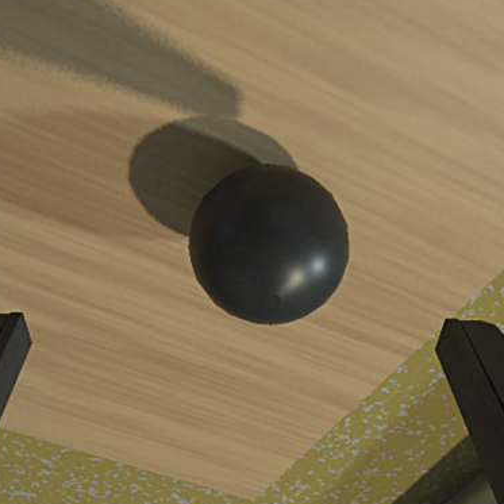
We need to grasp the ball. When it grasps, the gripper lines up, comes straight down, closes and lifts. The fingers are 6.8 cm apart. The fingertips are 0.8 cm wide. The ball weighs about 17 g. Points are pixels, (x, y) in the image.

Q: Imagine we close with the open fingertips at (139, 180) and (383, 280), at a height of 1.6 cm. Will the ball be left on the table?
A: No.
